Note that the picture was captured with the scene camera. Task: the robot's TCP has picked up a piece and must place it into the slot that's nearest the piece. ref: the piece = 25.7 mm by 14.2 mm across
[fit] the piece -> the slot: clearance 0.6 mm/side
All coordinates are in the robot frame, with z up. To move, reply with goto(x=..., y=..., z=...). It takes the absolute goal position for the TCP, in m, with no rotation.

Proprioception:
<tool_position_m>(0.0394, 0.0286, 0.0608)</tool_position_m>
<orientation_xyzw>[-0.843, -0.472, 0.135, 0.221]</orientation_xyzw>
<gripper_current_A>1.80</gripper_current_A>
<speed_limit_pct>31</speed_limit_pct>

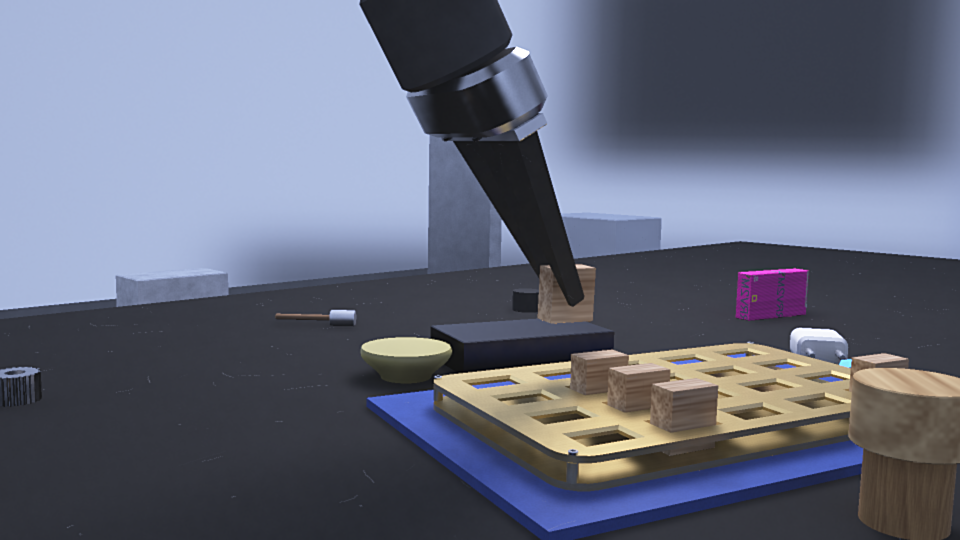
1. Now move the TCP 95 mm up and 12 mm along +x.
goto(x=0.0514, y=0.0286, z=0.1558)
